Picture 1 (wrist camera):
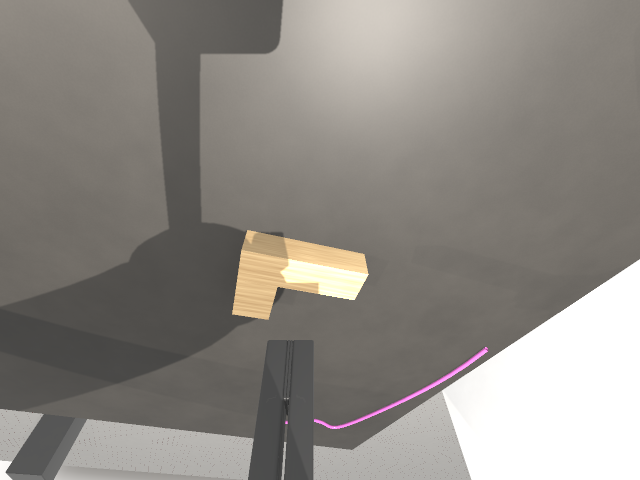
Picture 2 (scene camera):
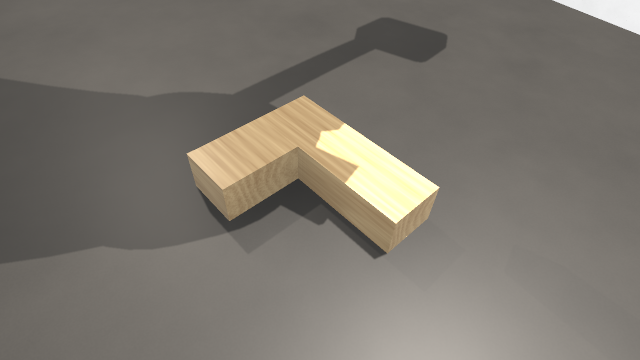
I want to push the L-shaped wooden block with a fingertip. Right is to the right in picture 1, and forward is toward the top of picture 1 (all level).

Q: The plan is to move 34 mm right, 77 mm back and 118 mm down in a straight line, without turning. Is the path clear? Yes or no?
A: No
